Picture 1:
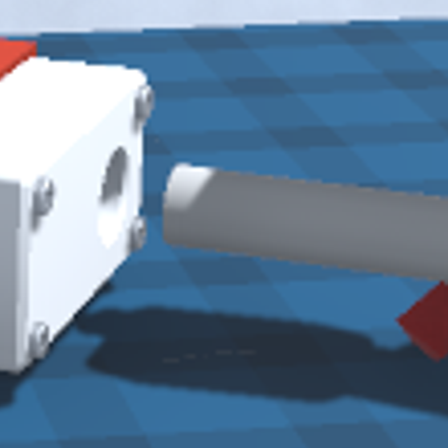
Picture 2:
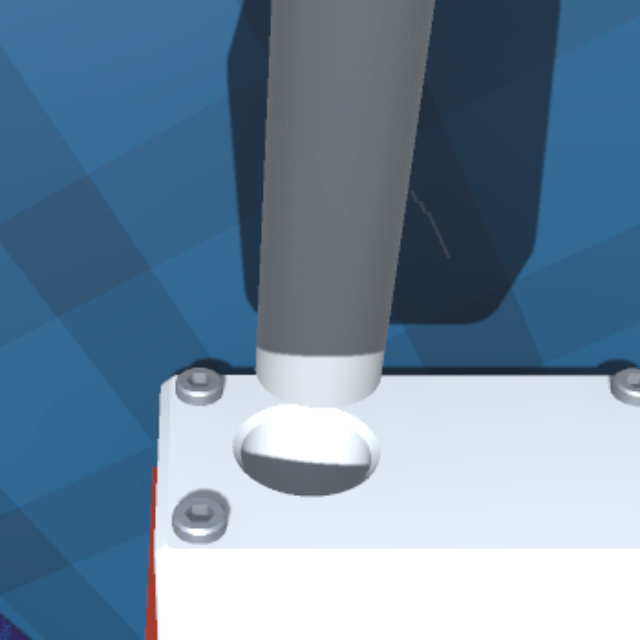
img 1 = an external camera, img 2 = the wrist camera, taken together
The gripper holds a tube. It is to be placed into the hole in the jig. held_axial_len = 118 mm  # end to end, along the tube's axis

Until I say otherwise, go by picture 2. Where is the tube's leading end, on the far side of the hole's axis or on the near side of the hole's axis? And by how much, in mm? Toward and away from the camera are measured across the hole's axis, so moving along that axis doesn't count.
0 mm
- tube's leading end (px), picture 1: (173, 205)
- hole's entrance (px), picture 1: (114, 196)
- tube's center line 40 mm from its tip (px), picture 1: (379, 231)
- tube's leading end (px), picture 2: (318, 370)
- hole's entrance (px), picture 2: (306, 447)
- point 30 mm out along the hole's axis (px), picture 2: (324, 239)
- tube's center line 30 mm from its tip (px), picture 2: (340, 132)
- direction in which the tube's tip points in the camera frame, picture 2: [-0.01, 0.72, 0.70]
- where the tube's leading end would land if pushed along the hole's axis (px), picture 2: (311, 447)
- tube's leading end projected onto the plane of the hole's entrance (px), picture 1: (113, 197)
